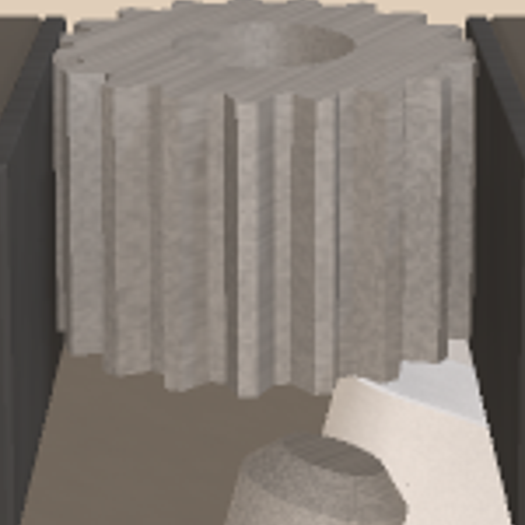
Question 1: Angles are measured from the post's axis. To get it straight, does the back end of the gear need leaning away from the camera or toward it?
Away from the camera
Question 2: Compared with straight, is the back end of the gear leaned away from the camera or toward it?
Toward the camera
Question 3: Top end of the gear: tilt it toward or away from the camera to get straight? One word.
away
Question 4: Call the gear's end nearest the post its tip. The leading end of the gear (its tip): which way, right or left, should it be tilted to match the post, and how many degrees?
Left, 14°
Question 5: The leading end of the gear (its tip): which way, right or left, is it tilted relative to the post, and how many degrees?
Right, 14°
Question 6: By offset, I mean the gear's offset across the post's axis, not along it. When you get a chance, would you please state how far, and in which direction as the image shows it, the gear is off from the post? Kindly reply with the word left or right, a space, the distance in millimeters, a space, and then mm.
left 6 mm
